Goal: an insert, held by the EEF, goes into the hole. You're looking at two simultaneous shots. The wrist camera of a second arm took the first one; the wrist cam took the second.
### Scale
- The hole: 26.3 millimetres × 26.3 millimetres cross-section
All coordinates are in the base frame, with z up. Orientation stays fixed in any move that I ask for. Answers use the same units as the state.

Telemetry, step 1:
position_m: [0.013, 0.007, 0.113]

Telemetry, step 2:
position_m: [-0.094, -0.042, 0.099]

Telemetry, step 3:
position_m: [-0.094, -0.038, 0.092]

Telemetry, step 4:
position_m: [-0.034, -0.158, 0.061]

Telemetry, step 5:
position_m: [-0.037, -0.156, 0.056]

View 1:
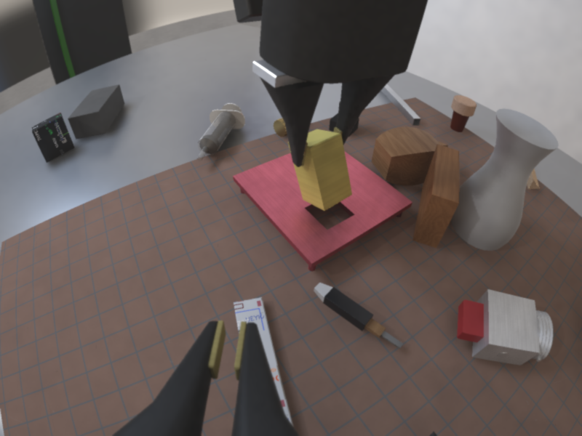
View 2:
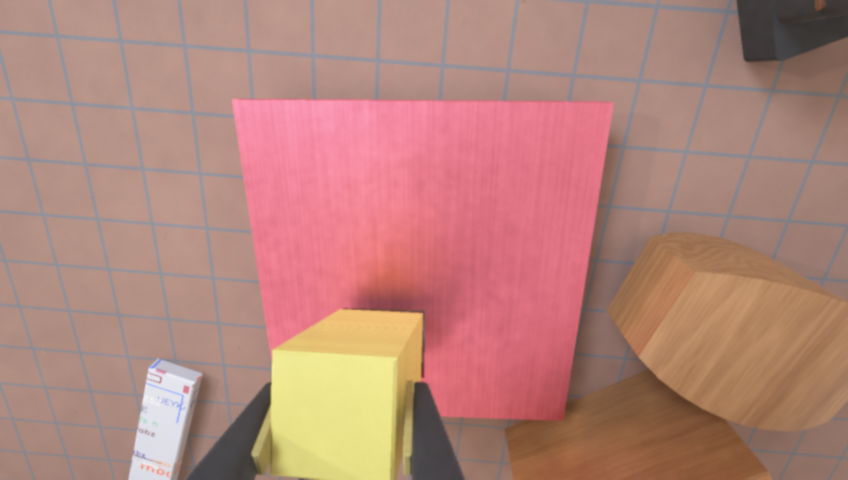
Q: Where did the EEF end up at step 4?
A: [-0.034, -0.158, 0.061]
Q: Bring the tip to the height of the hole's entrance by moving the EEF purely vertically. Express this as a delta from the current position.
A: [0.000, 0.000, -0.010]
